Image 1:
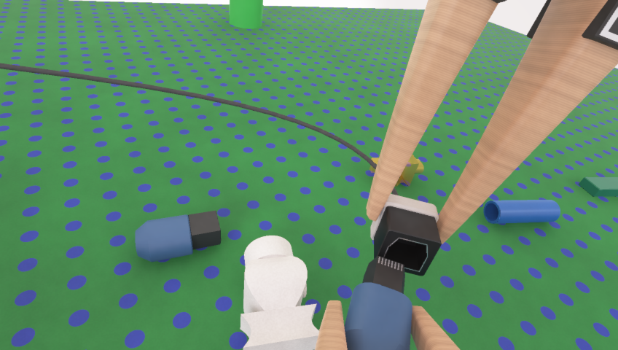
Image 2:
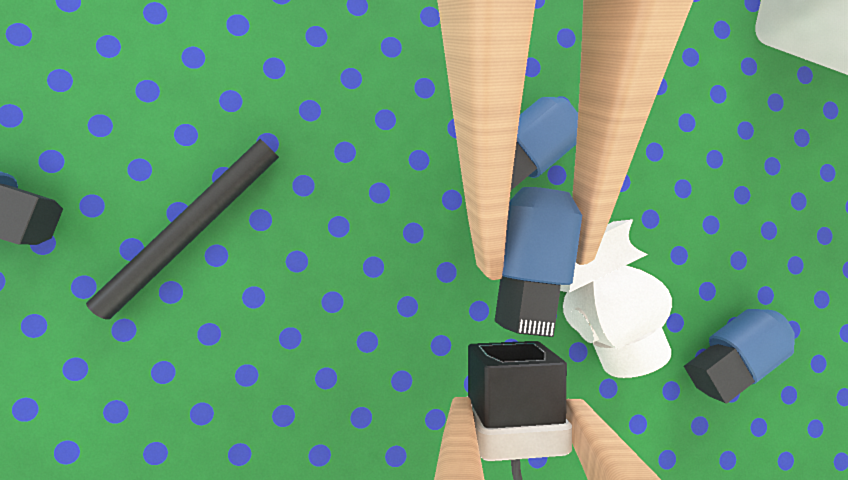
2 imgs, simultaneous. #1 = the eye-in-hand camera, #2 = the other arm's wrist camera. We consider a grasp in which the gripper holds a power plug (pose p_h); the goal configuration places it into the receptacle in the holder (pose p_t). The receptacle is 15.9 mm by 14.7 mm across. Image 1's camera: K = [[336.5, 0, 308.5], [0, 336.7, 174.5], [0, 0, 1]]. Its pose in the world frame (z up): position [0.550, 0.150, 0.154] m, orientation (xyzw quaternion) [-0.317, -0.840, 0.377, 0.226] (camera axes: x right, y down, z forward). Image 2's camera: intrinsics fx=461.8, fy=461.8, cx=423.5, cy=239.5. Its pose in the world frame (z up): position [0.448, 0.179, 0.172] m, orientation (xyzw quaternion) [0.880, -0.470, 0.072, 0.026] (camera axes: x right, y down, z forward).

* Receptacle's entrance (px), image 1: [406, 254]
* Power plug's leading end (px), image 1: [385, 271]
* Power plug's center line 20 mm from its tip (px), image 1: [379, 311]
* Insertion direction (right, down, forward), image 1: [0.16, -0.52, 0.84]
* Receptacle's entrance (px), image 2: [514, 352]
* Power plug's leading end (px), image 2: [526, 329]
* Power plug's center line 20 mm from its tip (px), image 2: [535, 262]
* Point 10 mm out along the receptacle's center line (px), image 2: [514, 316]
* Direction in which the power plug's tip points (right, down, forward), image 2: [-0.13, 0.99, 0.02]
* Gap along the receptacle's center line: 4.0 mm
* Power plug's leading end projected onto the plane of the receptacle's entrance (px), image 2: [526, 343]
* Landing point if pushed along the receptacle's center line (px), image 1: [385, 264]
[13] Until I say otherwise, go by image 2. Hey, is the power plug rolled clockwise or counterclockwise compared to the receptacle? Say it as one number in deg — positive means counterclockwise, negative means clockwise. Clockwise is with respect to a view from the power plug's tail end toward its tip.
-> 1
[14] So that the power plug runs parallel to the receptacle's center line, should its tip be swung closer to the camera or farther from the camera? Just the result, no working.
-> Farther
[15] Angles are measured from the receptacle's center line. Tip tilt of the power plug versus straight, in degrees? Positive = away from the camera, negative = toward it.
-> -4°
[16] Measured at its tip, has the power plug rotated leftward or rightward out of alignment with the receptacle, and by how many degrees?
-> Leftward, 7°
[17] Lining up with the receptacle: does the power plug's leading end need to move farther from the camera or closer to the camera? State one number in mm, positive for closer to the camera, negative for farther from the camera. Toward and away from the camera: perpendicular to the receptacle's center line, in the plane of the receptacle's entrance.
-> 9.7
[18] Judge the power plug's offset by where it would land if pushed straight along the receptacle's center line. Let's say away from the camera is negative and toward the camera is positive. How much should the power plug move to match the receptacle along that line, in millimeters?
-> +9.7 mm
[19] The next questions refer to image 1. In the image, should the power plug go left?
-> No
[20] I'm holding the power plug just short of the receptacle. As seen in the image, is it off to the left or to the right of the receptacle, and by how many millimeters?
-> To the left, 8.8 mm
